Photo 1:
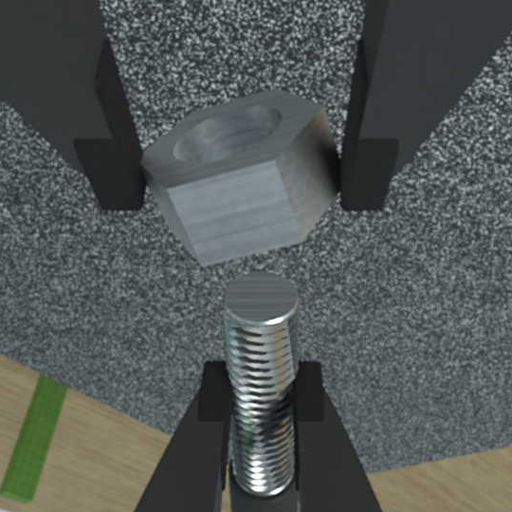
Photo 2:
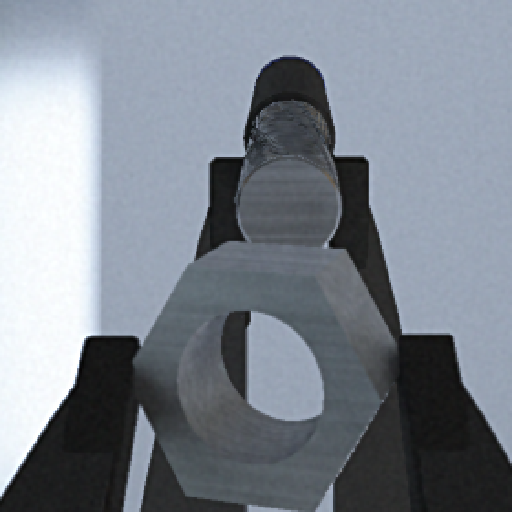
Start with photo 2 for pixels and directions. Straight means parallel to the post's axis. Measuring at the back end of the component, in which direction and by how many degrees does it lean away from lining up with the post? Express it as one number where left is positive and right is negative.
+17°
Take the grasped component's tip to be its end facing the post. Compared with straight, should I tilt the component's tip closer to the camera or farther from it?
Closer to the camera.
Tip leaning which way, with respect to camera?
Away from the camera.
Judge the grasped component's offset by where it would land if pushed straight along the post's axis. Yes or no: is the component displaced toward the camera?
No
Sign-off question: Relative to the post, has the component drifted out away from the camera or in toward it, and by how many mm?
Out away from the camera, 11 mm
